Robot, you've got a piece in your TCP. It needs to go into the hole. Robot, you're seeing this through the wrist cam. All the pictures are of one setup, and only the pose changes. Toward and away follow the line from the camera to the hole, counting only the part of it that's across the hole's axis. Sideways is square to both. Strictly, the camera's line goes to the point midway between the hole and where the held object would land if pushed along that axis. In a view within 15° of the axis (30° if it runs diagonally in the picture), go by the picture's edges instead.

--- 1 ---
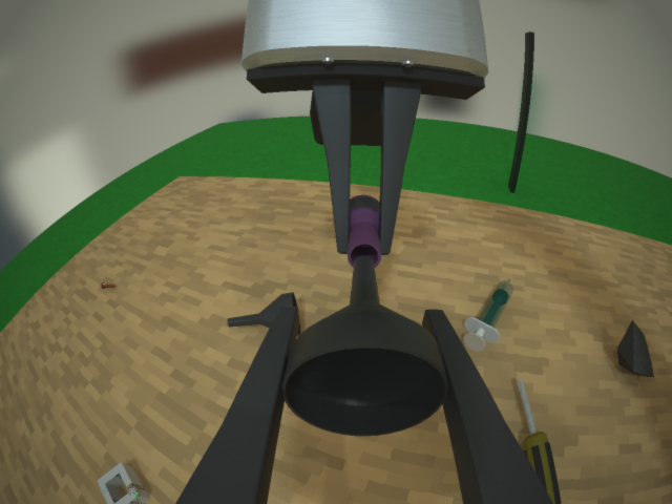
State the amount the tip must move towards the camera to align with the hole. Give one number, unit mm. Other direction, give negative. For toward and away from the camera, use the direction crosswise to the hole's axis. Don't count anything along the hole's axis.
-0.5

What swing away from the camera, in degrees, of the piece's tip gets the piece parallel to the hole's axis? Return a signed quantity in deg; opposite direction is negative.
0

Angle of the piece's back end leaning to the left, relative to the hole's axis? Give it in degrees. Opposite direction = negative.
0
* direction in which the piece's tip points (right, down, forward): [0.07, -0.46, 0.88]

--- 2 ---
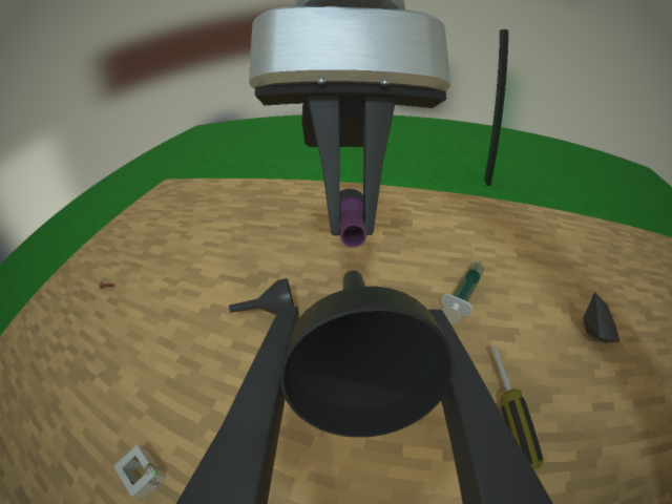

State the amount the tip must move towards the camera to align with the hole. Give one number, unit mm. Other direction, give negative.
-0.4

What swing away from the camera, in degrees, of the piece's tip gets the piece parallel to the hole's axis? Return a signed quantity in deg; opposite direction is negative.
-12

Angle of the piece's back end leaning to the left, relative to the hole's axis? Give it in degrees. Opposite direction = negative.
-2
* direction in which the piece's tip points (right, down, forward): [0.00, -0.27, 0.96]

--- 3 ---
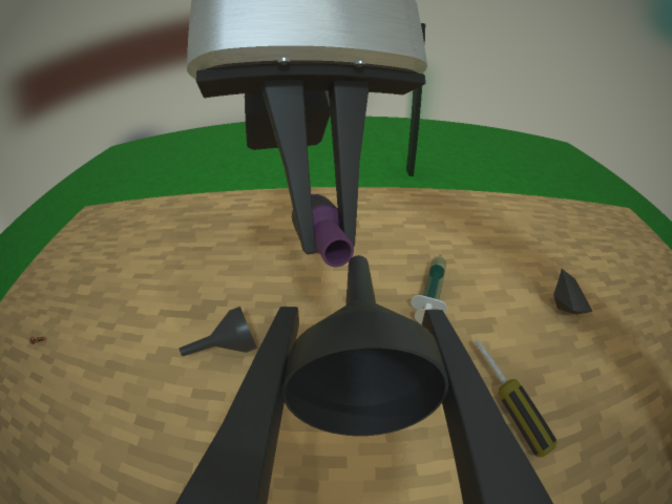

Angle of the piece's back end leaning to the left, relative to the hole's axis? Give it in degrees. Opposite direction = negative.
16
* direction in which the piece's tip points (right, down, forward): [0.03, -0.47, 0.88]

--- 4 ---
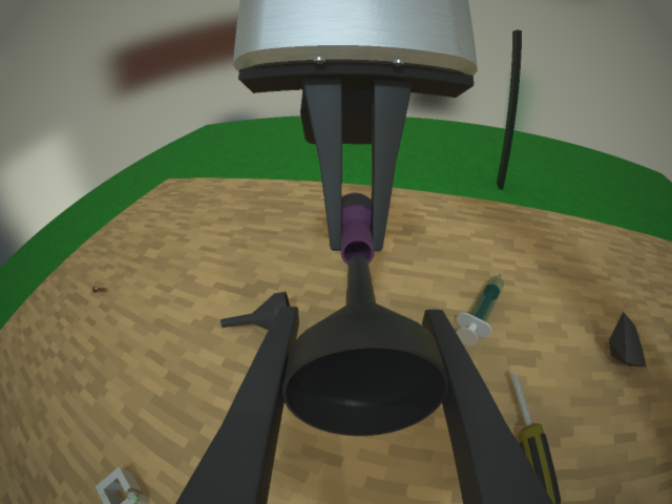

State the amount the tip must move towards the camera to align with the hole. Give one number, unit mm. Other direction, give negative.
0.0

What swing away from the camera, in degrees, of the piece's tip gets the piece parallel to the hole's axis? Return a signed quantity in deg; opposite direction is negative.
0

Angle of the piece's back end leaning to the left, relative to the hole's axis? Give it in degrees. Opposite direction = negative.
0
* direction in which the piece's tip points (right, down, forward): [0.03, -0.47, 0.88]
